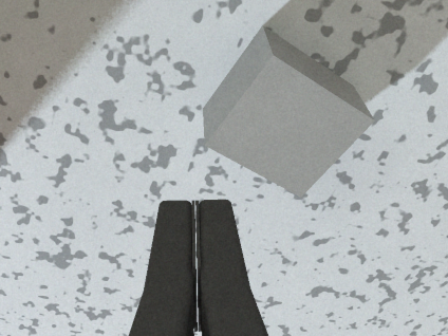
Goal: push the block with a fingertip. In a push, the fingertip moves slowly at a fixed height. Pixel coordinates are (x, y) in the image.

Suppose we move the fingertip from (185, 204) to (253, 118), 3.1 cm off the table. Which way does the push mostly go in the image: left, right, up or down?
up

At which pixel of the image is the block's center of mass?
(282, 114)

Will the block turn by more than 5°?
Yes.
